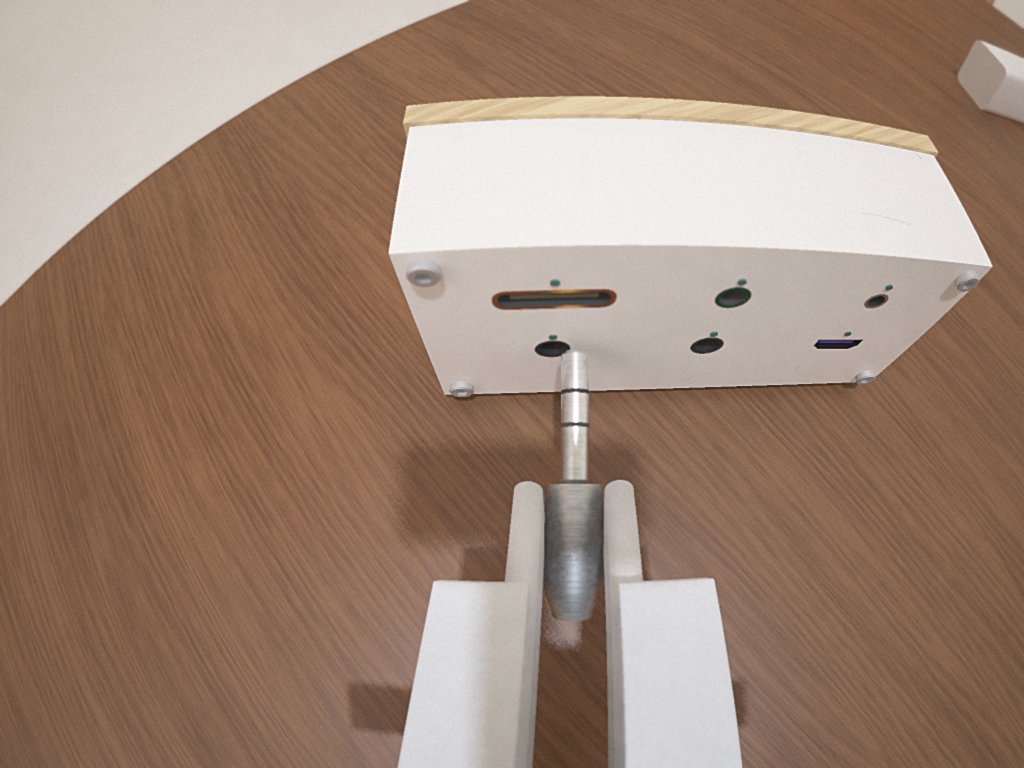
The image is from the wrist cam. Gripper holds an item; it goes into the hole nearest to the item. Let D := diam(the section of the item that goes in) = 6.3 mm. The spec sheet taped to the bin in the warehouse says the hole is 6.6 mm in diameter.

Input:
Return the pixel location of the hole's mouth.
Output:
(552, 349)

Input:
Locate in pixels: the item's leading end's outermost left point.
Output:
(565, 352)

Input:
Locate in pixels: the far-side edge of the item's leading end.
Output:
(575, 354)

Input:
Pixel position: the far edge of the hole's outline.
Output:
(553, 355)

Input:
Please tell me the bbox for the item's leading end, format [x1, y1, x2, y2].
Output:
[565, 349, 584, 354]

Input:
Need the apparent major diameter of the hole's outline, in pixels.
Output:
28 px

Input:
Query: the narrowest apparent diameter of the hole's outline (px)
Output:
13 px

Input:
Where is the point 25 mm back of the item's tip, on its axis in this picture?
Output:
(574, 461)

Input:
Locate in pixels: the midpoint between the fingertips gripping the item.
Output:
(573, 509)

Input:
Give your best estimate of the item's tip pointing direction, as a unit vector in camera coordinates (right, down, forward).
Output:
[0.02, -0.98, 0.19]

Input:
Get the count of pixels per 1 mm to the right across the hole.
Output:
4.2

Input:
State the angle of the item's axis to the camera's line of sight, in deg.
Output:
75.9°

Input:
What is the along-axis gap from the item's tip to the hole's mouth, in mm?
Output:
3 mm

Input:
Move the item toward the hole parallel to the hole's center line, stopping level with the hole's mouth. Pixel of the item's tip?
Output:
(574, 341)

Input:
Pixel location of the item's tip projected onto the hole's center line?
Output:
(553, 359)

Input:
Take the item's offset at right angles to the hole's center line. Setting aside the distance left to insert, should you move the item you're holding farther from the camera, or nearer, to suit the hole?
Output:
Farther

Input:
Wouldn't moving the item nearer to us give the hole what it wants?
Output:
No

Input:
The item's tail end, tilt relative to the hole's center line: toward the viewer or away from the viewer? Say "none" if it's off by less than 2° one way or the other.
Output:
Away

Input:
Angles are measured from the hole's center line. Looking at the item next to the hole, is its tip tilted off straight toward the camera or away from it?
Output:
Its tip is tilted off toward the camera.

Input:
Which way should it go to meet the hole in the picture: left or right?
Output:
Left

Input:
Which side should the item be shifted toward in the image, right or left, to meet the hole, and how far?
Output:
Left, 5 mm

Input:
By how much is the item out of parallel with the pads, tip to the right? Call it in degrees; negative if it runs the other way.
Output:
1.1

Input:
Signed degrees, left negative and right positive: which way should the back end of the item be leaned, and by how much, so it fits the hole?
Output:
+3.1°
